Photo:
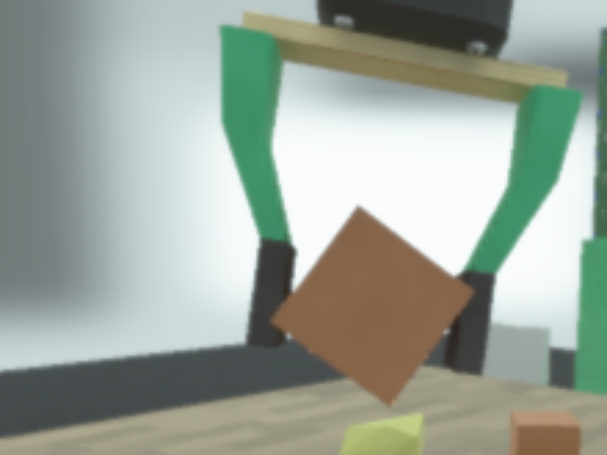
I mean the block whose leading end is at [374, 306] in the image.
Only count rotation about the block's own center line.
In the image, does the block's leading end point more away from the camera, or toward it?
toward
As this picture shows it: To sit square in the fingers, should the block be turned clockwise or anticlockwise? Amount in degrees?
28 deg anticlockwise
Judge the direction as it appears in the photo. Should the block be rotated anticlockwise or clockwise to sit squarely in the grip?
anticlockwise
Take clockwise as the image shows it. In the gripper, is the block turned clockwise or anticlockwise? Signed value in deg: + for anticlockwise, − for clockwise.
-28
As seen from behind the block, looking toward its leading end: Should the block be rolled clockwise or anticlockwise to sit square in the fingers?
clockwise
